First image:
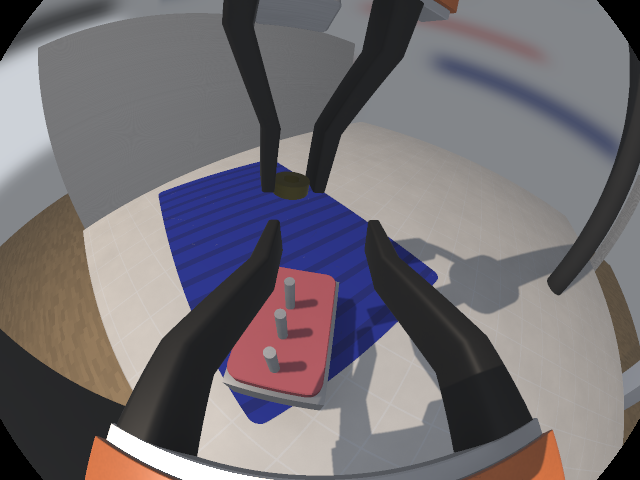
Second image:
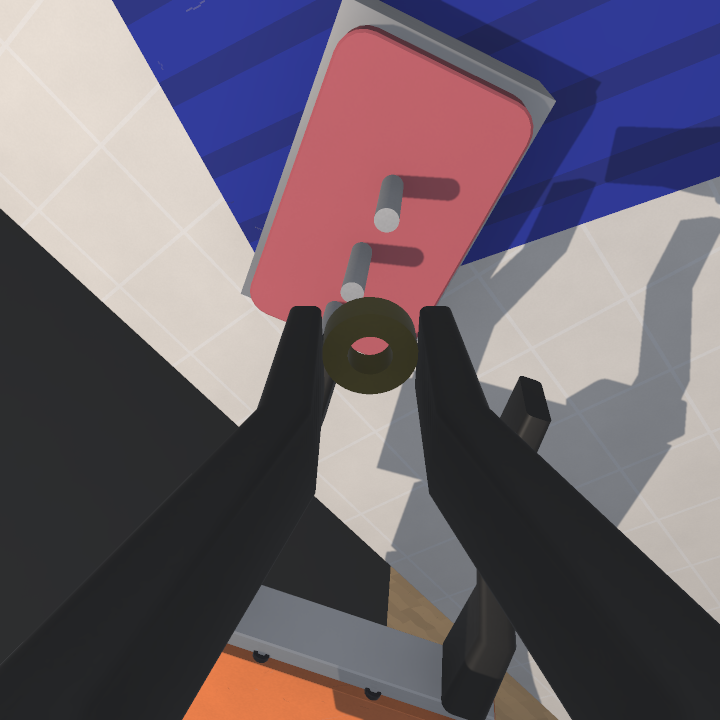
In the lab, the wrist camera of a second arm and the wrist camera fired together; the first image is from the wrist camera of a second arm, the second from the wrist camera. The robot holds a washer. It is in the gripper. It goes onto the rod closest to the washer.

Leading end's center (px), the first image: (289, 191)
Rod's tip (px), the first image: (289, 281)
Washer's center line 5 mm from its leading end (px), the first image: (291, 181)
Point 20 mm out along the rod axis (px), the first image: (289, 260)
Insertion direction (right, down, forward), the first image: [-0.08, 0.75, 0.66]
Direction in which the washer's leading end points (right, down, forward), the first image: [-0.18, 0.76, 0.63]
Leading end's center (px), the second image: (369, 336)
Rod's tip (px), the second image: (386, 220)
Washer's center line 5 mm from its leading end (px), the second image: (370, 351)
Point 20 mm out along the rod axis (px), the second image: (381, 249)
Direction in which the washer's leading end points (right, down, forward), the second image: [0.00, -0.56, 0.83]
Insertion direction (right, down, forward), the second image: [0.10, -0.56, 0.82]
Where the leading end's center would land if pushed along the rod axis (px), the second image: (389, 212)
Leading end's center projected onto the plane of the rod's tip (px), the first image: (290, 278)
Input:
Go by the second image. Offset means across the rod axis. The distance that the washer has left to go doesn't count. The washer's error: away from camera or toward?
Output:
Toward the camera.
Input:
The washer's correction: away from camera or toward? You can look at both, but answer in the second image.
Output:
Away from the camera.
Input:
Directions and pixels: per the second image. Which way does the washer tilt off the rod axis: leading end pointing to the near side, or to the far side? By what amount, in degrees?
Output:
Far side, 1°
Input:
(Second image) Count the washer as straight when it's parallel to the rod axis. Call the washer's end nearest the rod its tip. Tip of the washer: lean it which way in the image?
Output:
Right
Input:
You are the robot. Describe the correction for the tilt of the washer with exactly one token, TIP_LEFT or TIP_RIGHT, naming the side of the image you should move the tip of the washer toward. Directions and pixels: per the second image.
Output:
TIP_RIGHT
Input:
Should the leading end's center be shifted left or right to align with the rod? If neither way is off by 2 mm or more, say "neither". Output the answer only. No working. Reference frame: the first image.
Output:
neither
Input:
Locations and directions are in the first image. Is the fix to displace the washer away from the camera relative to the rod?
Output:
No
